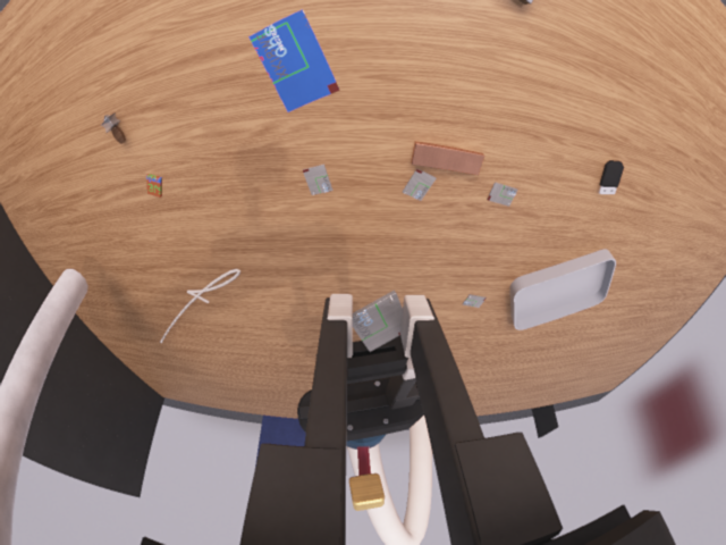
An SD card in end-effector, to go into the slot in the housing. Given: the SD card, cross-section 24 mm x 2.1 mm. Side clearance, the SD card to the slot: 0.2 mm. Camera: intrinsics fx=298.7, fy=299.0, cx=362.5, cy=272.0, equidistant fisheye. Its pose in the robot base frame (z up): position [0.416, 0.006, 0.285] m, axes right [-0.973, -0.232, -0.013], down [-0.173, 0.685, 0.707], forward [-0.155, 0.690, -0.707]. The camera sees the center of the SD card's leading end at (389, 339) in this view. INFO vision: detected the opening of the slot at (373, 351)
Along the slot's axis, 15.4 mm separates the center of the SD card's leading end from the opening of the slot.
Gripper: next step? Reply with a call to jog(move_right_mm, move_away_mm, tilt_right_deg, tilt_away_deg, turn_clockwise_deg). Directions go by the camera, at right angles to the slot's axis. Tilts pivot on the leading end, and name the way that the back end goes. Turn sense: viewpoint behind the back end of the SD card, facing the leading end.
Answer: jog(-6.9, -1.7, 21, 2, 13)
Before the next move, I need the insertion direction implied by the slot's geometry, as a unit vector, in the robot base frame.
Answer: [-0.20, 0.98, -0.10]
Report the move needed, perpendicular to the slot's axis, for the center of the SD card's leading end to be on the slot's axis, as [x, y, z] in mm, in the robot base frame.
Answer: [7.0, 1.4, 0.3]
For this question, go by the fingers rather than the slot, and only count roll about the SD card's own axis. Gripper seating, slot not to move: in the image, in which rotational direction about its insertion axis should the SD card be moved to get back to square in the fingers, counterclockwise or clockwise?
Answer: Clockwise
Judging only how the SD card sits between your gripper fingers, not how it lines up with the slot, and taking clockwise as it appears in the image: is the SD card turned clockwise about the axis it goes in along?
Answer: No
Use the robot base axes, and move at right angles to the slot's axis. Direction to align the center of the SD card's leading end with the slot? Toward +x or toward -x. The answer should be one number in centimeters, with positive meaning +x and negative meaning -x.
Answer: +0.70
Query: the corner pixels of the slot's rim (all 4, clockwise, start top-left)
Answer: (351, 352), (394, 345), (395, 349), (352, 356)
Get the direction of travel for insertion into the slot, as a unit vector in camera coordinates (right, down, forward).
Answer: [-0.03, 0.63, 0.77]
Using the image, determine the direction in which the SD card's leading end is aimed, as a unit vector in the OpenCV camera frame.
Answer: [0.32, 0.64, 0.70]
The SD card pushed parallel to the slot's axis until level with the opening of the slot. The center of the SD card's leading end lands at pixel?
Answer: (386, 351)
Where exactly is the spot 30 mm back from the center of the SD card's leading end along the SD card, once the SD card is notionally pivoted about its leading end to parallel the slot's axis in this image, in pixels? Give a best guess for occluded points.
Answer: (397, 308)
